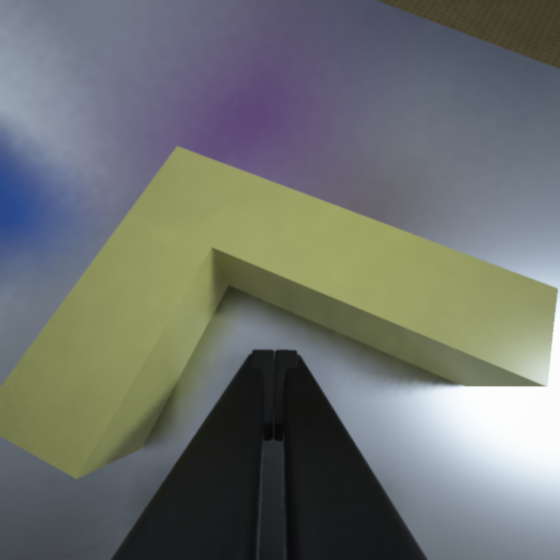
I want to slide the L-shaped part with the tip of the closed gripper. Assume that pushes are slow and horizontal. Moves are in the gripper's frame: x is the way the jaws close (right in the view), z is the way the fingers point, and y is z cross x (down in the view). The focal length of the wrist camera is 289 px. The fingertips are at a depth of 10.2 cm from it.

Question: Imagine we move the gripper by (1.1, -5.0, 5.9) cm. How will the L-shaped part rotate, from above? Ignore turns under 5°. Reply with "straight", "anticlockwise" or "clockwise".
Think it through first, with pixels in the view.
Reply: The push goes from (274, 358) to (301, 179).
In the view, it goes mostly up.
The center of mass is at (265, 290). Projected to the push's height, it's at (266, 299).
The push's line passes right of the center of mass.
Pushing up, right of the center of mass, turns it counterclockwise.
Answer: anticlockwise

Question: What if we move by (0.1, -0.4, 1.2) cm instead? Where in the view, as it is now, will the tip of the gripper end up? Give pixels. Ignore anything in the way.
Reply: (277, 327)

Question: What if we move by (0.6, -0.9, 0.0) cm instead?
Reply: (294, 338)
